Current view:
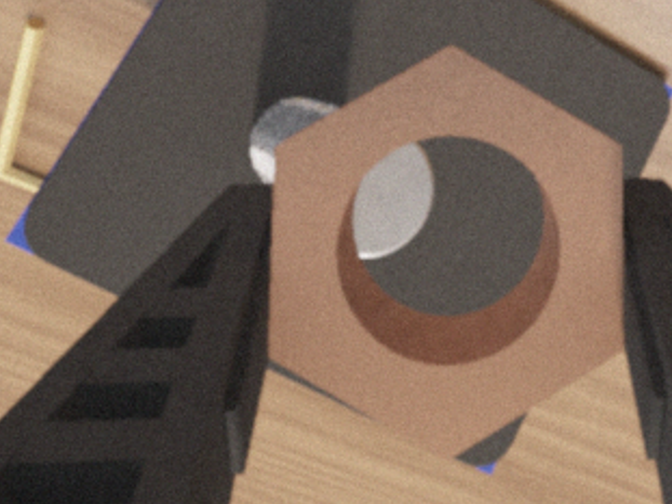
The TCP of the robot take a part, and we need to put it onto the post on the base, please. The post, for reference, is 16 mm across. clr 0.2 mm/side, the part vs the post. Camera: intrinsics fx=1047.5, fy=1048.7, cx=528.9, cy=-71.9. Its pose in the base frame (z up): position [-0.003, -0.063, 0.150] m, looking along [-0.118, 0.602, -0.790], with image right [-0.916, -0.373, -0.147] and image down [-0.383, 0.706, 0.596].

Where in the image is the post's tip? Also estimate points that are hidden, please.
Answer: [370, 189]
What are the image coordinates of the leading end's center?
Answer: [449, 217]
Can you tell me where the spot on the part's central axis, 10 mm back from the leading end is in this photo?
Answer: [449, 239]
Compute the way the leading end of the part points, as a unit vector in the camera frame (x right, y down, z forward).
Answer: [-0.08, 0.10, 0.99]
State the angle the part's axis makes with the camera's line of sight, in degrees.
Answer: 9
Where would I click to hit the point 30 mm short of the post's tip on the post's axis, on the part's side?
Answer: [438, 233]
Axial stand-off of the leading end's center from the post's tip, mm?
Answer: Can't tell exactly from nearly end-on: about 27 to 40 mm. A side view would settle it.
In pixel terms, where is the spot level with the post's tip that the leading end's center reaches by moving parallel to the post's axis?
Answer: [370, 173]
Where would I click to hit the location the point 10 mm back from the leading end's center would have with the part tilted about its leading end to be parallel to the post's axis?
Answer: [484, 237]
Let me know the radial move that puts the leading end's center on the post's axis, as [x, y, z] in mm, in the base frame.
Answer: [-0.6, 1.2, 1.3]
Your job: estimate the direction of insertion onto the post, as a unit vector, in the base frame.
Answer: [0.17, 0.76, -0.62]
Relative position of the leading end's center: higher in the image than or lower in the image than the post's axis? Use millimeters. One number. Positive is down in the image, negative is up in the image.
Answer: -2
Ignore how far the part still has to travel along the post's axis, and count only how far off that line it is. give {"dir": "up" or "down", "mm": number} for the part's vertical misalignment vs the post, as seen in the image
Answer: {"dir": "up", "mm": 2}
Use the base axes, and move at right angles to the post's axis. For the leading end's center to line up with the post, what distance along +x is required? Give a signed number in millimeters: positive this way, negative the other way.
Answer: -1
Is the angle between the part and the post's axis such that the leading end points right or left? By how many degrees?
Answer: 16 degrees right
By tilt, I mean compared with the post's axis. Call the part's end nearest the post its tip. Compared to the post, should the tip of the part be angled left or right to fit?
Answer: Left.
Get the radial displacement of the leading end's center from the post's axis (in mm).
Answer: 2
